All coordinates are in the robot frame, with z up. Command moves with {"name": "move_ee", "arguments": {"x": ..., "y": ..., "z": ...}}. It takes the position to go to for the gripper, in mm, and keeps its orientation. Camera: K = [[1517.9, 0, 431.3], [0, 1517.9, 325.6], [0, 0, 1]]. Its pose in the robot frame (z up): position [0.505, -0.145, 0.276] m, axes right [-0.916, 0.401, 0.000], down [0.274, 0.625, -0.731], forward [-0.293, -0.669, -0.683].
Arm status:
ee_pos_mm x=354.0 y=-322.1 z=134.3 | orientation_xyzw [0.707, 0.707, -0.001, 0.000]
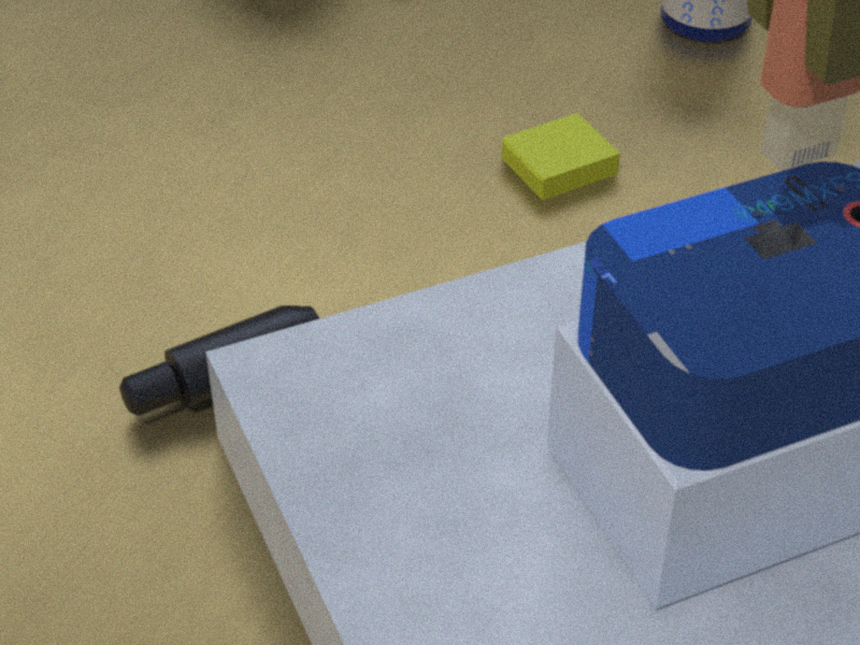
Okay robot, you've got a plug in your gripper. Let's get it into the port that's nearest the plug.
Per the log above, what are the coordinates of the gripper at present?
x=354.0 y=-322.1 z=134.3
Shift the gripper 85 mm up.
{"name": "move_ee", "arguments": {"x": 354.0, "y": -322.1, "z": 219.3}}
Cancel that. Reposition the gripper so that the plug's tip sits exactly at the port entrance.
{"name": "move_ee", "arguments": {"x": 353.9, "y": -322.2, "z": 113.9}}
